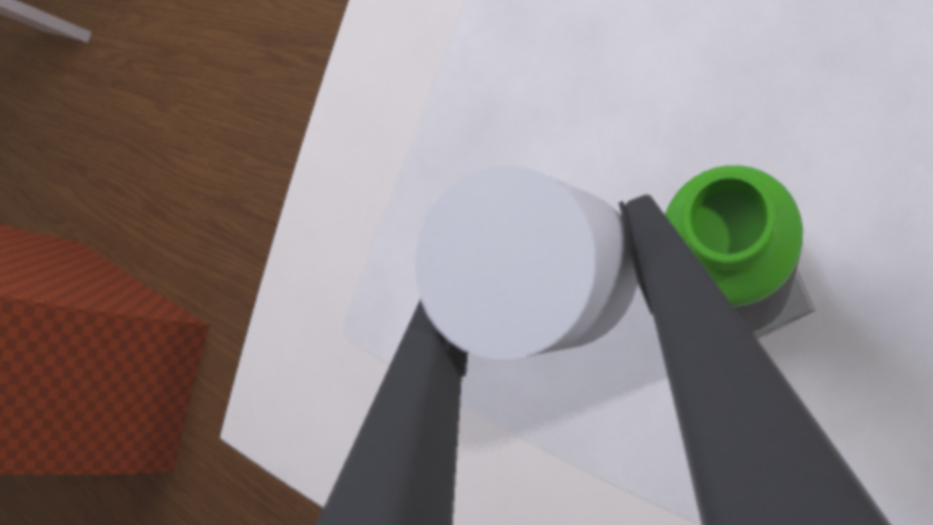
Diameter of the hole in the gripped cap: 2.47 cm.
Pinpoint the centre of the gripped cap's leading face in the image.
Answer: [560, 268]
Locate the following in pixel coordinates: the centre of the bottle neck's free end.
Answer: [728, 215]
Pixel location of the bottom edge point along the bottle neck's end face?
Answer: [732, 260]
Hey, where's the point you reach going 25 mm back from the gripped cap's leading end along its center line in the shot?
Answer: [507, 262]
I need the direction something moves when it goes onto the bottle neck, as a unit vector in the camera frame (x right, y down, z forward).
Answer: [0.31, 0.39, 0.87]
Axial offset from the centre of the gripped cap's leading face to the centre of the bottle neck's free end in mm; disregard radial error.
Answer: Hard to tell when looking along the axis: about 30 to 51 mm. A side view would help.
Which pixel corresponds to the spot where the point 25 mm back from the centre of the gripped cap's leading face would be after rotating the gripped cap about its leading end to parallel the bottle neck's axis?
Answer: [521, 240]
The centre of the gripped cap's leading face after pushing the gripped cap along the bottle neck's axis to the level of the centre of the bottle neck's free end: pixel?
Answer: [607, 302]
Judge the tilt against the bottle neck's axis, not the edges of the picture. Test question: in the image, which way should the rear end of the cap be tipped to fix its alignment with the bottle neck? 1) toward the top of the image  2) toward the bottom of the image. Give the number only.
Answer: 1
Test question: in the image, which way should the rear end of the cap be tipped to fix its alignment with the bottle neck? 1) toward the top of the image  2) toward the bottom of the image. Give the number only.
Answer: 1
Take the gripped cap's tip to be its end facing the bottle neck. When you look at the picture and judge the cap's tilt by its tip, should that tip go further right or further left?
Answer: The tip should go further left.
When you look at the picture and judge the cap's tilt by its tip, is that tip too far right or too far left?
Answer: The tip is too far right.
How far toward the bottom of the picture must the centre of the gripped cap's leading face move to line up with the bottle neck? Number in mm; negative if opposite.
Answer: -18.4
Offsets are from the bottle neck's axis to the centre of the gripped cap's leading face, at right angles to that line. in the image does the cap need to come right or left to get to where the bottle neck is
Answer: right
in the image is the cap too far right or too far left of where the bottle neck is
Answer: too far left
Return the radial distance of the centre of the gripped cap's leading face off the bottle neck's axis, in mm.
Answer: 35.4 mm
